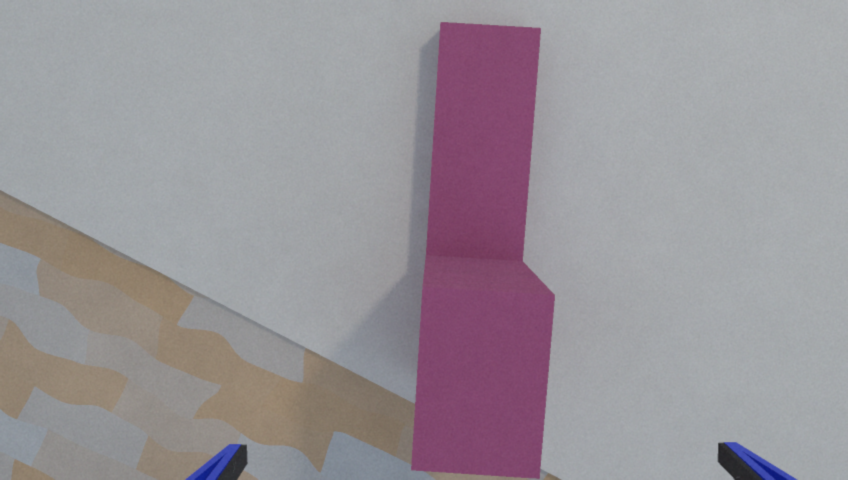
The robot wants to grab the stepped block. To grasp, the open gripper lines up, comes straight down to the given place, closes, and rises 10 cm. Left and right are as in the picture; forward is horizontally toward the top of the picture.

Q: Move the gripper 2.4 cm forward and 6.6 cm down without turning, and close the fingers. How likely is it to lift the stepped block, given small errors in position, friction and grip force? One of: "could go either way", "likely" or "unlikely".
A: likely

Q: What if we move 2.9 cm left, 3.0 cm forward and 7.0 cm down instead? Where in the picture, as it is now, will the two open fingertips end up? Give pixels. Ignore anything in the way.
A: [218, 276] and [543, 273]

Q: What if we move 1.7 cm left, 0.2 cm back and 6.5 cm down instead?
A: [251, 375] and [579, 373]

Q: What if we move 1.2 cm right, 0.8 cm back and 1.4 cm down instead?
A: [310, 460] and [739, 459]

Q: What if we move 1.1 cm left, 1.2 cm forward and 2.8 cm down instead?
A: [236, 368] and [635, 366]

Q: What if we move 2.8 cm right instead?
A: [366, 454] and [838, 452]

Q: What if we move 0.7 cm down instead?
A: [255, 441] and [704, 439]
